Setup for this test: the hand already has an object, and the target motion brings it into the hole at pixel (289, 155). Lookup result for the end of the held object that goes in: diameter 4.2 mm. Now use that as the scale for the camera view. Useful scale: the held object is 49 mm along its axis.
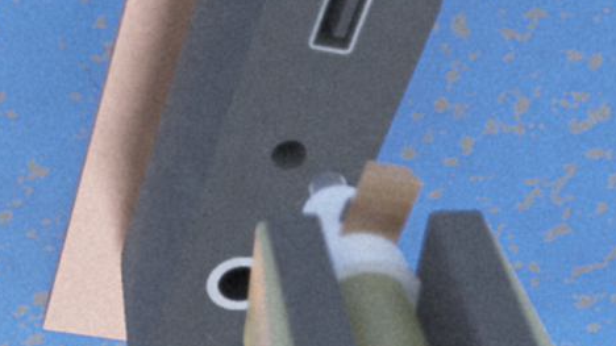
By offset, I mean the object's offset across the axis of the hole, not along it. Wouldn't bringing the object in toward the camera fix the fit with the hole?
No
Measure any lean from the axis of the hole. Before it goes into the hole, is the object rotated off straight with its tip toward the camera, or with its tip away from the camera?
It's rotated with its tip away from the camera.
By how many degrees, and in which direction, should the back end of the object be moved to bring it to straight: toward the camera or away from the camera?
2°, away from the camera
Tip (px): (327, 185)
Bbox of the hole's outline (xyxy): [271, 140, 307, 170]
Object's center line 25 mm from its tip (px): (368, 319)
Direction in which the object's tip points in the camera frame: [0.01, -0.60, 0.80]
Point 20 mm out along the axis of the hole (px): (313, 248)
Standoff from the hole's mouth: 19.4 mm
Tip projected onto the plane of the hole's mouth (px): (301, 98)
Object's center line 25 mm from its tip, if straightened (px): (369, 326)
